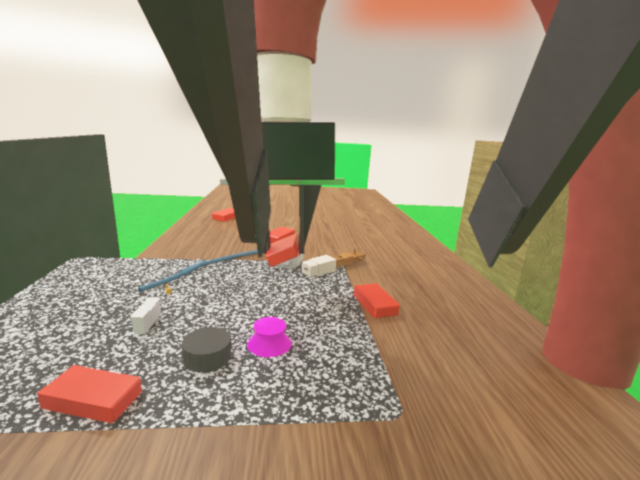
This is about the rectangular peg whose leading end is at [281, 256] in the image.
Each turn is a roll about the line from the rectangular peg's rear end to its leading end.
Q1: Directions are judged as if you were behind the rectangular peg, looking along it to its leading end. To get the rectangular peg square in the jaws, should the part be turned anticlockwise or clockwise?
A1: Anticlockwise
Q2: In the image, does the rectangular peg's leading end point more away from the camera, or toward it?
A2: Toward
